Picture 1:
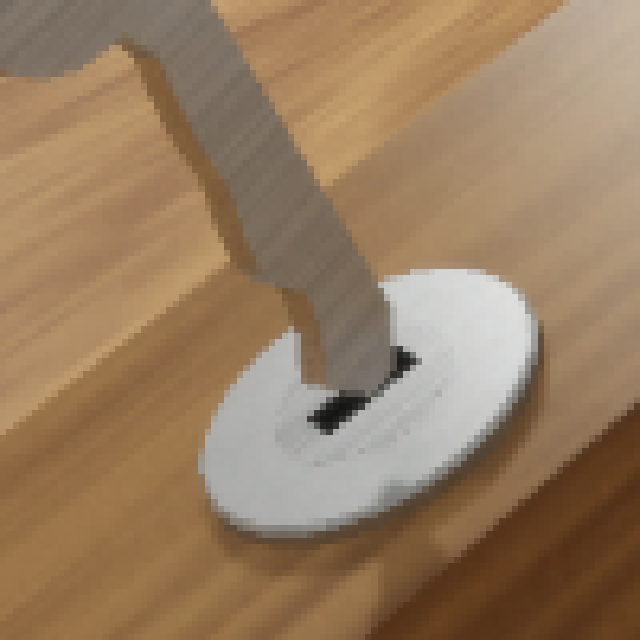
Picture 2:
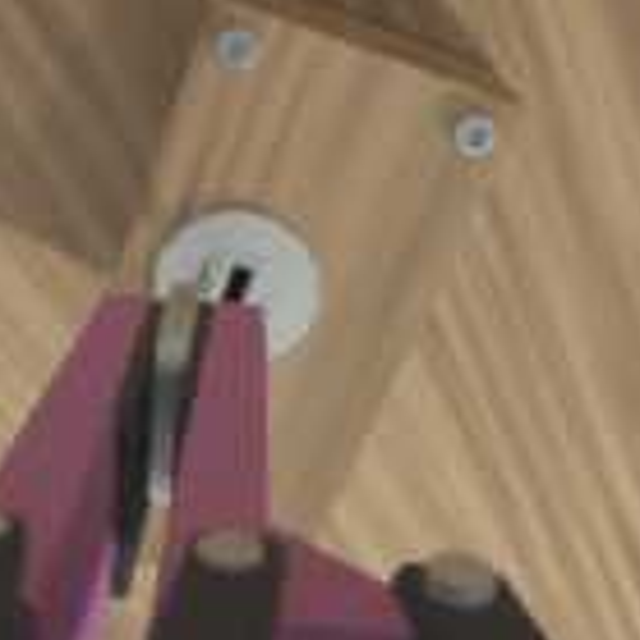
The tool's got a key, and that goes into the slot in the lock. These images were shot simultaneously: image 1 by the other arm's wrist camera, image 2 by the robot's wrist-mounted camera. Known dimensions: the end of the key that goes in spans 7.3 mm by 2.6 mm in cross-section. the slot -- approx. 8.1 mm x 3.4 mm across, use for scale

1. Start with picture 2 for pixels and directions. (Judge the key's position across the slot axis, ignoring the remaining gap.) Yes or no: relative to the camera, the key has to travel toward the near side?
No
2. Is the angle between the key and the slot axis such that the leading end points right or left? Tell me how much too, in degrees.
1 deg right
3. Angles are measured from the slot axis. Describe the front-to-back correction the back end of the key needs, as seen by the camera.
Leaning away from the camera
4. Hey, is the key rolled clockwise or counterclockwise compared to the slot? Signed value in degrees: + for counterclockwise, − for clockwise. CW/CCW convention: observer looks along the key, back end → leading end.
17
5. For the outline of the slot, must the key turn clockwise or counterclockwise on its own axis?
clockwise
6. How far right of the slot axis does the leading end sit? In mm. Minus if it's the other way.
-4
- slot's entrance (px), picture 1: [364, 390]
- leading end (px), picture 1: [368, 381]
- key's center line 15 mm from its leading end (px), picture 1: [261, 205]
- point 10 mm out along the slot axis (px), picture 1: [298, 274]
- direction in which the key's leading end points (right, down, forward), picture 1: [0.44, 0.82, 0.37]
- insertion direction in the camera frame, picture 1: [0.42, 0.84, 0.34]
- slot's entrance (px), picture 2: [235, 290]
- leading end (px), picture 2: [206, 283]
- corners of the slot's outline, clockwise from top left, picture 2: [234, 263], [255, 270], [236, 317], [215, 310]
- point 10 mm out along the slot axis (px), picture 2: [231, 313]
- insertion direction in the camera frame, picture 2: [0.13, -0.42, 0.90]
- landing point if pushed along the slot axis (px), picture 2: [207, 276]
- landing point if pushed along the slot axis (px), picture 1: [390, 419]
